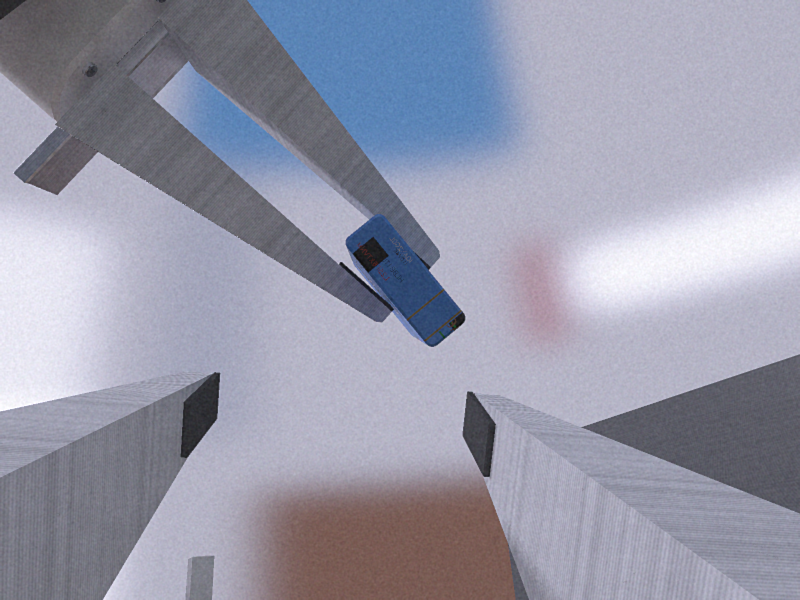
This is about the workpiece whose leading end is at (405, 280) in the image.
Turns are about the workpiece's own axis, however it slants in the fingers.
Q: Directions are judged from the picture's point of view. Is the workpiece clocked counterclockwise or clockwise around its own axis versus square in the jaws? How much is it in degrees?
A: clockwise, 9.1°
